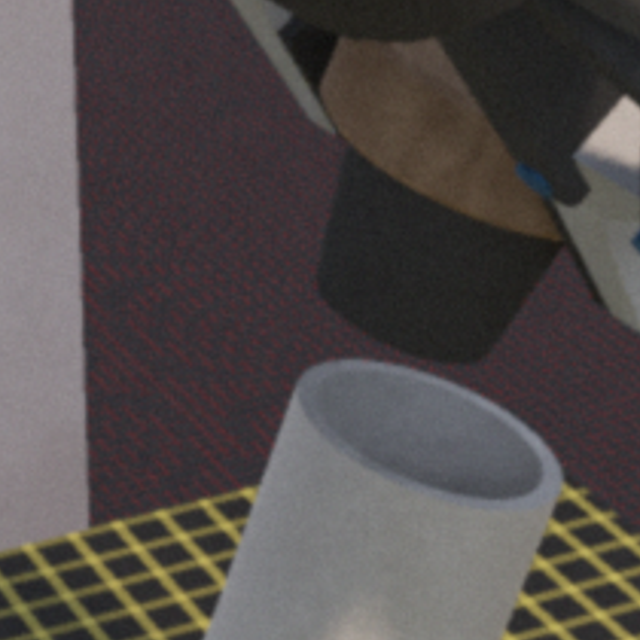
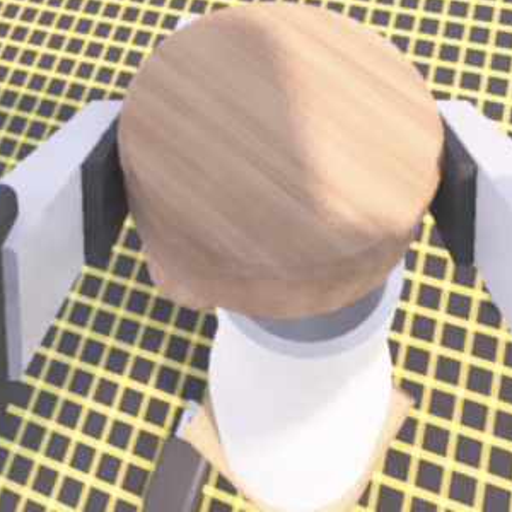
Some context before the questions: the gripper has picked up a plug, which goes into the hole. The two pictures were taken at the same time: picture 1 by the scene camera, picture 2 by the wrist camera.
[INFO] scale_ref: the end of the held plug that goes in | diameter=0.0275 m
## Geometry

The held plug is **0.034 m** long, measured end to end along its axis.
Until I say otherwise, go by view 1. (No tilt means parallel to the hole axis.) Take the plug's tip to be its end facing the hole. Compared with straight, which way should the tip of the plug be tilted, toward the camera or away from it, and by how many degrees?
Toward the camera, 2°

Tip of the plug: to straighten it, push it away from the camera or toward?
Toward
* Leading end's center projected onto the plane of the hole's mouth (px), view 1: [367, 408]
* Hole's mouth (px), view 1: [429, 432]
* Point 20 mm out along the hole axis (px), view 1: [484, 286]
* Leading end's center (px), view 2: [267, 243]

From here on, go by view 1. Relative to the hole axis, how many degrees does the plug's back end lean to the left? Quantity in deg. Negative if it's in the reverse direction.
-3
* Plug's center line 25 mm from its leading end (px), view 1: [484, 128]
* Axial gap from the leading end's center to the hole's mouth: 13.6 mm
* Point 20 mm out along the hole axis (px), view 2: [310, 196]
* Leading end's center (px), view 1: [403, 309]
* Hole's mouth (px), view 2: [306, 254]
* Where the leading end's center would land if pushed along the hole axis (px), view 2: [268, 279]
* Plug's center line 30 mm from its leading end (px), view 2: [280, 134]

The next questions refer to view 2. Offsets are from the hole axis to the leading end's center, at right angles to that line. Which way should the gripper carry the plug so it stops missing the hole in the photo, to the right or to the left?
It should carry it to the right.

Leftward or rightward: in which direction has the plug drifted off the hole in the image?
Leftward
